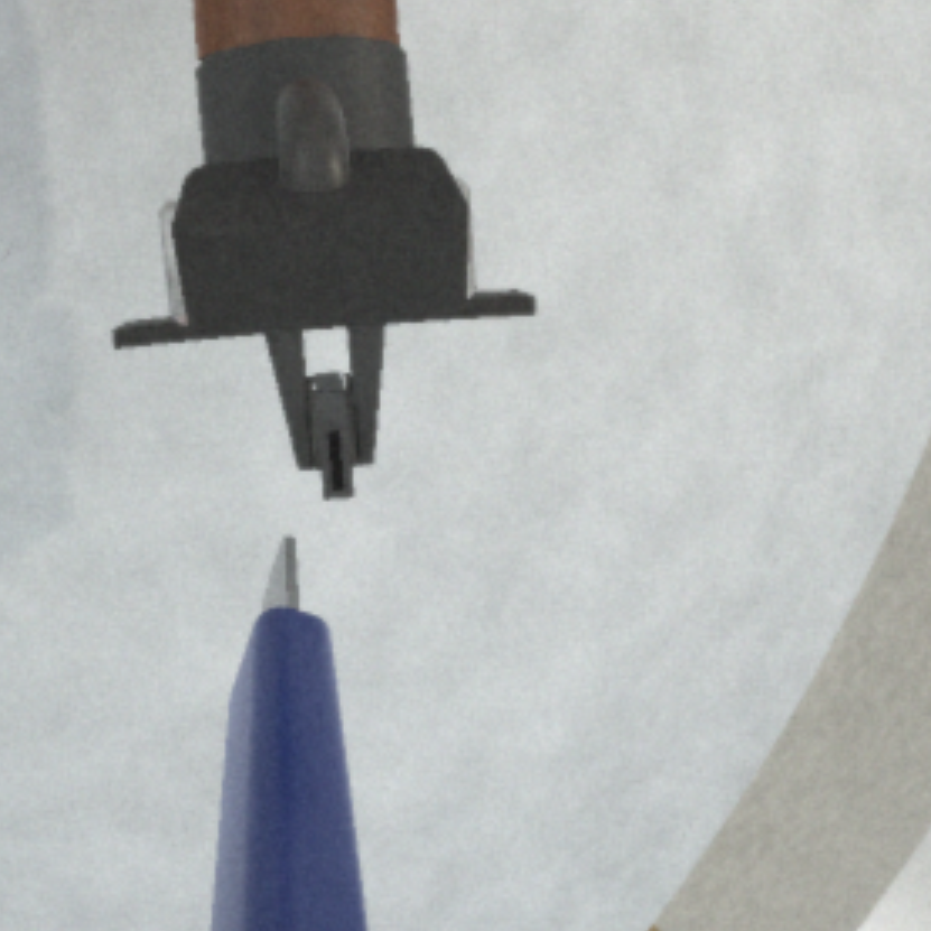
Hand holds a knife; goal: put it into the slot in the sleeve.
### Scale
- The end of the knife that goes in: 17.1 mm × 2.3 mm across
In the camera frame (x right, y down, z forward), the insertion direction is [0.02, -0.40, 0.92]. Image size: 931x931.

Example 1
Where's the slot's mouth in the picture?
(336, 461)
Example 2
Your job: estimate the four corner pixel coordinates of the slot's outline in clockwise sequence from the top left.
(327, 431), (339, 430), (344, 489), (332, 490)
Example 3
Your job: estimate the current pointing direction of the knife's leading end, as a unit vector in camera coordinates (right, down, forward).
[-0.01, -0.32, 0.95]
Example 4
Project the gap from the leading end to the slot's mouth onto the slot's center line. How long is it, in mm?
Can't tell exactly at this size: probably 53 to 78 mm. A closer look would settle it.
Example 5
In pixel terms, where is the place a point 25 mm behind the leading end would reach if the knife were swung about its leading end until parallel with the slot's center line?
(274, 615)
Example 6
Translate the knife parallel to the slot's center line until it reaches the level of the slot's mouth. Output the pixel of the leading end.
(283, 462)
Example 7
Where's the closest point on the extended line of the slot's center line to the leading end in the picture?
(345, 556)
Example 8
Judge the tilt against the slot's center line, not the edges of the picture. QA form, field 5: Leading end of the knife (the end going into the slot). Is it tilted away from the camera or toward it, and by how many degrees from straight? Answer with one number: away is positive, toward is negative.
4.5°
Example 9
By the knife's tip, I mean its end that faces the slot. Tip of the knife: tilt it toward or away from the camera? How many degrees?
Toward, 4.5°
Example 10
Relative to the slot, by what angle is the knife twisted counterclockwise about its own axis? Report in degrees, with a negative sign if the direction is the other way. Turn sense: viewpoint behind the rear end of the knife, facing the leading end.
-22.5
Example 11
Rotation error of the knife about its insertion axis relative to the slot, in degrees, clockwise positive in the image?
+22.5
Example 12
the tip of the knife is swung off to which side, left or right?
left
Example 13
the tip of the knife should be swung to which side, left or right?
right
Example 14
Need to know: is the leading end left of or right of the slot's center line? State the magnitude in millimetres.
15.0 mm left
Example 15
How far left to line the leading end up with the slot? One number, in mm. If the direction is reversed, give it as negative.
-15.0
